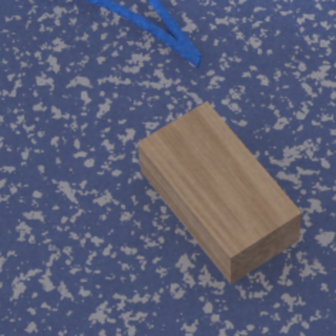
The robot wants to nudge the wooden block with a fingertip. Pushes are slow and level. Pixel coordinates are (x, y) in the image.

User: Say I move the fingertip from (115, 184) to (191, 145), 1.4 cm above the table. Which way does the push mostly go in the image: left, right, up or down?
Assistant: right

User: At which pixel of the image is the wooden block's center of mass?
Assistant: (218, 191)

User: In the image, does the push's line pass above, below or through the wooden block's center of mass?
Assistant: Above it

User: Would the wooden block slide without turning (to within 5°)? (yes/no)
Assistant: no
